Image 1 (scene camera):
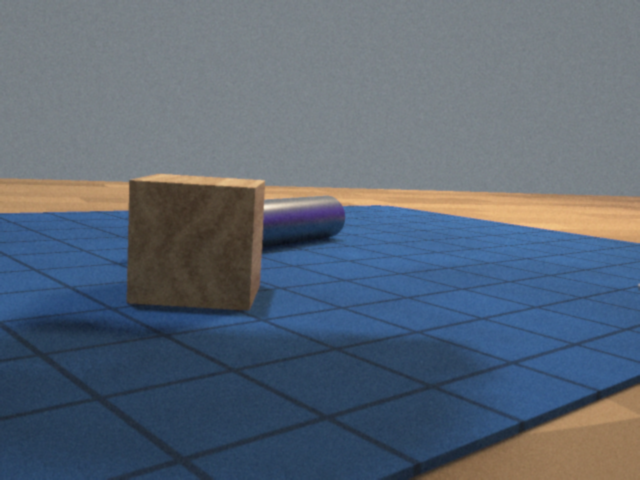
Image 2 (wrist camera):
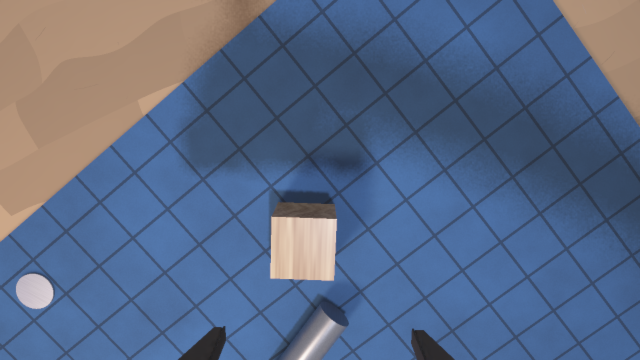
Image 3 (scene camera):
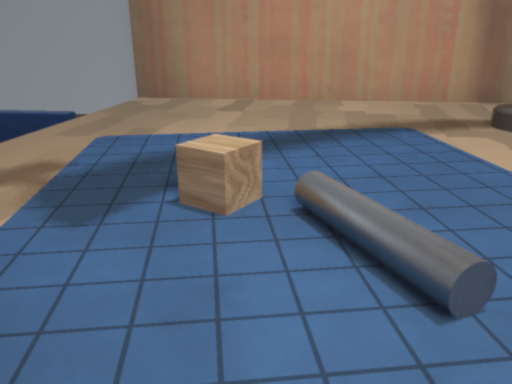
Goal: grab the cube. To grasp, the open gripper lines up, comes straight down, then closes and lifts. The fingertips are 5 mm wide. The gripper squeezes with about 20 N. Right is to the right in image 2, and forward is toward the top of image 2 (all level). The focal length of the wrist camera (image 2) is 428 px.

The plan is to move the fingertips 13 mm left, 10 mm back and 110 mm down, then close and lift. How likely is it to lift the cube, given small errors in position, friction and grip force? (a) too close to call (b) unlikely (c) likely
a

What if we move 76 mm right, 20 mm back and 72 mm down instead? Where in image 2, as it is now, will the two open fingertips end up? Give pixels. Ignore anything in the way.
(409, 295) and (531, 296)

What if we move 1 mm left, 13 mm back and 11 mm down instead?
(231, 351) and (400, 353)

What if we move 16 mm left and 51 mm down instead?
(216, 273) and (352, 275)

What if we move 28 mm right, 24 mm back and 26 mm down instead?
(313, 355) and (467, 357)

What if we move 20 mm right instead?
(287, 333) and (472, 336)
